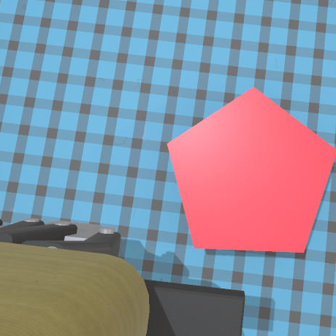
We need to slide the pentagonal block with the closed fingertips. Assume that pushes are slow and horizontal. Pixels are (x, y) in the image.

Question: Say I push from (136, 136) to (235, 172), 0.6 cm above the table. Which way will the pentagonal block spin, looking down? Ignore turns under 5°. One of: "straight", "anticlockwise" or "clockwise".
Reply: straight
